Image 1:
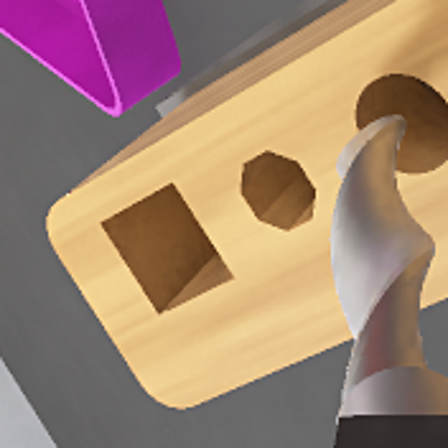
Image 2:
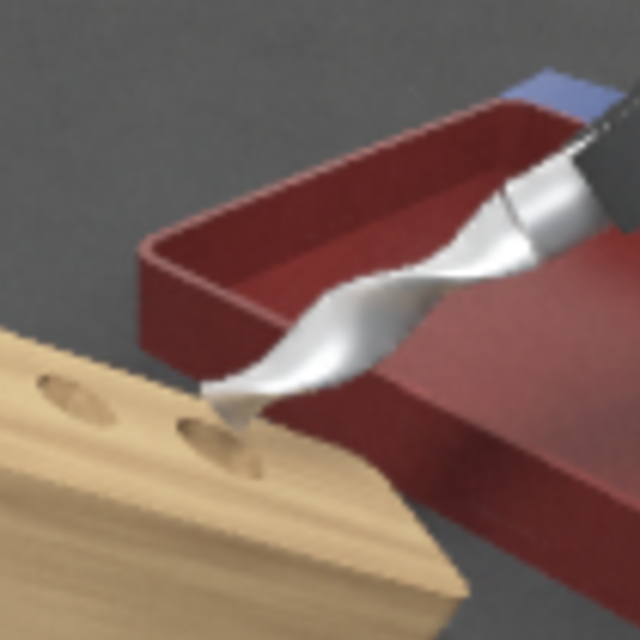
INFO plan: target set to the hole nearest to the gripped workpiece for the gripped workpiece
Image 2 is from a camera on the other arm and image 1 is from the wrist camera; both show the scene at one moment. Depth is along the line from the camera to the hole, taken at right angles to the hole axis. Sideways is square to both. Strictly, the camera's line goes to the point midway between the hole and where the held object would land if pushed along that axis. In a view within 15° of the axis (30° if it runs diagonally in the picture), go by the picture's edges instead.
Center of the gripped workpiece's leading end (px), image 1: (371, 145)
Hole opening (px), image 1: (405, 124)
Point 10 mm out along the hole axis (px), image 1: (375, 162)
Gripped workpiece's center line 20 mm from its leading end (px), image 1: (382, 240)
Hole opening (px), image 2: (221, 448)
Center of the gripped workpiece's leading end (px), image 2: (222, 408)
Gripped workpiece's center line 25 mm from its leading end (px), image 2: (384, 309)
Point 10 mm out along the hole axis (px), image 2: (259, 385)
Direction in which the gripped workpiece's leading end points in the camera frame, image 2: [-0.83, 0.46, 0.30]
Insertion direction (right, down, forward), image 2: [-0.52, 0.77, 0.38]
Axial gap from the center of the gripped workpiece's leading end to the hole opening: 5 mm
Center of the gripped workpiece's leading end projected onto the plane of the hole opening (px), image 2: (203, 439)
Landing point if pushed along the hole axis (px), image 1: (386, 127)
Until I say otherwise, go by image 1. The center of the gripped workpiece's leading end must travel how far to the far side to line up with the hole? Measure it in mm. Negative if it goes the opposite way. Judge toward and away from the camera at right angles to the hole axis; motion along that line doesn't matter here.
-2
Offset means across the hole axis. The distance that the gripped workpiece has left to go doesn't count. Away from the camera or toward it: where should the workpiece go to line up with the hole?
Toward it
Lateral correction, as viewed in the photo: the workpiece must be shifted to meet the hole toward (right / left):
Right
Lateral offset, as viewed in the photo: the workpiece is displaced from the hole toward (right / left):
Left
